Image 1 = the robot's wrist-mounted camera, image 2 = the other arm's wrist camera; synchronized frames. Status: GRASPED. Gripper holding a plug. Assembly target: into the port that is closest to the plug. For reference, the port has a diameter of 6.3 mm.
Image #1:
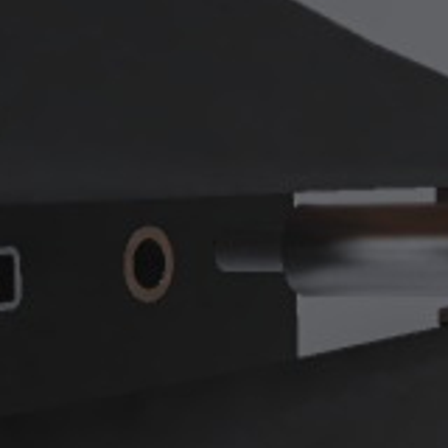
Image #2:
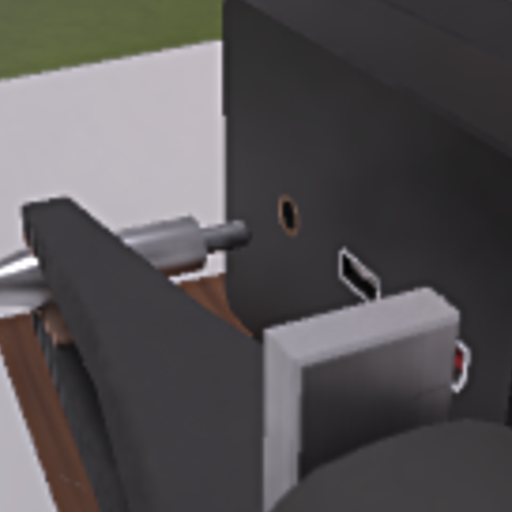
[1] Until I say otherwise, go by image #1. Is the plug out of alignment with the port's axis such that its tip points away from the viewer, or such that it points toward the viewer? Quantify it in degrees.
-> toward, 1°
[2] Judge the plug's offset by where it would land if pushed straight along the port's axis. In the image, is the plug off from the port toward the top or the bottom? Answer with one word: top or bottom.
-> top
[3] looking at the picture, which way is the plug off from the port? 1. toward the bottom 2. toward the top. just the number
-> 2
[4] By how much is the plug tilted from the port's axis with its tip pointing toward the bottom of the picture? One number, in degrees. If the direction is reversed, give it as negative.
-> 0
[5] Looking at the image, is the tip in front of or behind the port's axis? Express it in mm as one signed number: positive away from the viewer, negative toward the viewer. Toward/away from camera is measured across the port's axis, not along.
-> 0
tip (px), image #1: (221, 249)
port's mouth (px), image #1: (148, 263)
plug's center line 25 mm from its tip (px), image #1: (417, 248)
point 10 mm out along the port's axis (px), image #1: (224, 263)
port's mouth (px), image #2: (288, 215)
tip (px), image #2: (246, 232)
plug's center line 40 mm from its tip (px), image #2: (51, 273)
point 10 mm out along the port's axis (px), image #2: (244, 225)
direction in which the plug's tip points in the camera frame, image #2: [0.89, -0.19, 0.41]
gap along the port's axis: 10 mm
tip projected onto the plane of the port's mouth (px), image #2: (288, 223)
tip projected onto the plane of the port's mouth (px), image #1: (147, 249)
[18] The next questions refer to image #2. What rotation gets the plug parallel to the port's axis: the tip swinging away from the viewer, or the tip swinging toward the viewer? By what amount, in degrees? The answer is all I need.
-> 0°
